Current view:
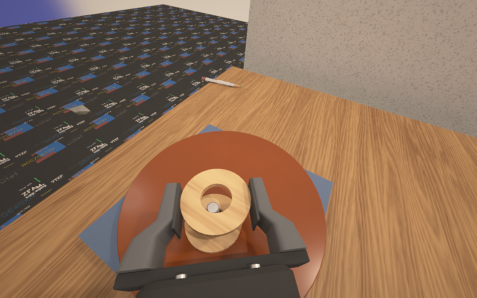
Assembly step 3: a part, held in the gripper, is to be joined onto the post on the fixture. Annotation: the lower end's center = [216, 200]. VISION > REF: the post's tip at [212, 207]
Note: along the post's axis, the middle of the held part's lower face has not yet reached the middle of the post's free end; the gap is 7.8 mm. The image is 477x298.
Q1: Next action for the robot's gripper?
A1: It's lined up and straight, so push it straight on.

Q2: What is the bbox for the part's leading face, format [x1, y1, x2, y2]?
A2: [181, 172, 249, 236]

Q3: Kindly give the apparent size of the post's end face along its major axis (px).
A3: 11

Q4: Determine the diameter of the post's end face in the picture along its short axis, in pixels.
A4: 10

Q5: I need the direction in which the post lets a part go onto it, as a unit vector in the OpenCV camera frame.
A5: [-0.08, 0.67, 0.74]

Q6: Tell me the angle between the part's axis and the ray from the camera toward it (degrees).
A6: 25

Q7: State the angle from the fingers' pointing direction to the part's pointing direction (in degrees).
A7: 89

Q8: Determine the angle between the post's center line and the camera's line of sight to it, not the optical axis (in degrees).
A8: 23

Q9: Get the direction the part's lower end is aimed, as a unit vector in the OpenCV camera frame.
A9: [-0.08, 0.66, 0.74]

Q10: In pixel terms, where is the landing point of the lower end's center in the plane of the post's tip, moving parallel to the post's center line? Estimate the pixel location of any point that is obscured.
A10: [216, 205]

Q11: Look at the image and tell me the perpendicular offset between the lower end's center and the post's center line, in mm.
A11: 3
